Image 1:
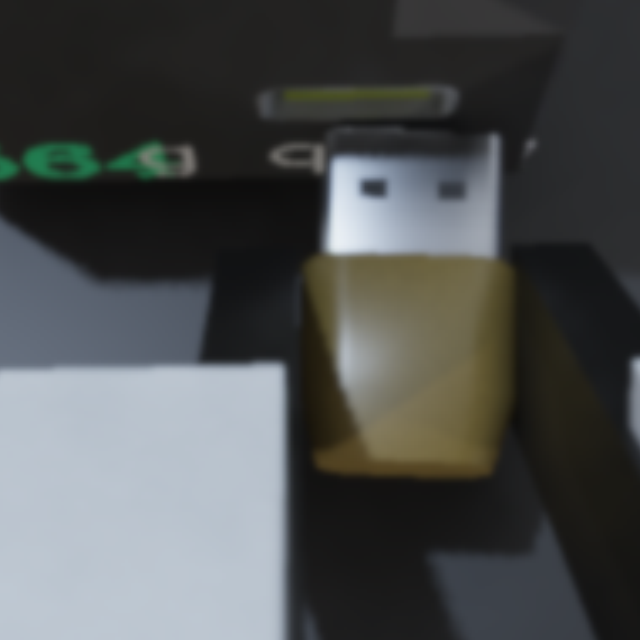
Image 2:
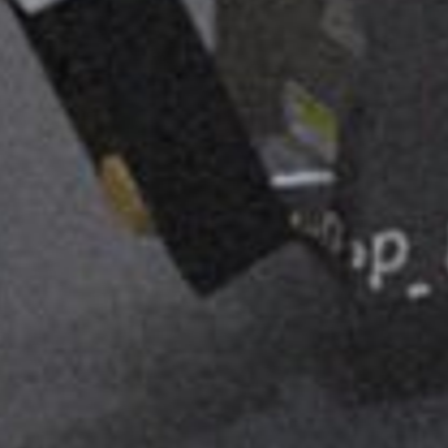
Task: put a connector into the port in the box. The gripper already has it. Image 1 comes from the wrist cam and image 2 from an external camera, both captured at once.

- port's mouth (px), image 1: [357, 103]
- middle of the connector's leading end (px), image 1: [412, 141]
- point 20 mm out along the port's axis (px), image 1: [363, 328]
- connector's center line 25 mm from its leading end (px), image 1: [405, 417]
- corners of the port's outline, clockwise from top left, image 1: [262, 91], [455, 87], [449, 115], [263, 118]
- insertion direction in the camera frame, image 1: [-0.01, -0.97, 0.25]
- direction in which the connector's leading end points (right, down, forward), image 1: [0.04, -0.97, 0.25]
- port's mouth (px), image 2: [311, 122]
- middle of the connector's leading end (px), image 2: [313, 172]
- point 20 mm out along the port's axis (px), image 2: [182, 139]
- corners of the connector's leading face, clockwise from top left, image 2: [294, 132], [335, 172], [333, 213], [292, 171]
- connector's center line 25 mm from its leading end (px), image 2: [147, 191]
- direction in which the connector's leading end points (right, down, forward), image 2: [0.92, -0.04, 0.39]
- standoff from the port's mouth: 0.0016 m
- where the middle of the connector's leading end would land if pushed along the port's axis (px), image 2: [323, 170]
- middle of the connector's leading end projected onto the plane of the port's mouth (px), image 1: [411, 123]
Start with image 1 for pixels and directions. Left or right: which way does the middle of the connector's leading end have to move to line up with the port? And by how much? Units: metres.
left, 0.0047 m
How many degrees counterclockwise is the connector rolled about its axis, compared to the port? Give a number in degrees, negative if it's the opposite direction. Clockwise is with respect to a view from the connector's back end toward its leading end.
0
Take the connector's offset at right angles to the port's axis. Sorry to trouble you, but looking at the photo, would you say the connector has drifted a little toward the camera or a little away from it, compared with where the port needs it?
away
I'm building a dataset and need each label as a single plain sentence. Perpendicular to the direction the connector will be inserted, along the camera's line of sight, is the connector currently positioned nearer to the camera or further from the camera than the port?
It is positioned further from the camera.
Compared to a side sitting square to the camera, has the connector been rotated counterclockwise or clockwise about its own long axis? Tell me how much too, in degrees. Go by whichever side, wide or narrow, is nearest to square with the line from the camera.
clockwise, 3°
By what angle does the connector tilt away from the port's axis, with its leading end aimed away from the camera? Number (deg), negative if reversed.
0
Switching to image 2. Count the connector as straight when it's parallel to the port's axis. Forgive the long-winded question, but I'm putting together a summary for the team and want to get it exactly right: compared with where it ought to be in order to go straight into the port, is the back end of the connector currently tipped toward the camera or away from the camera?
Away
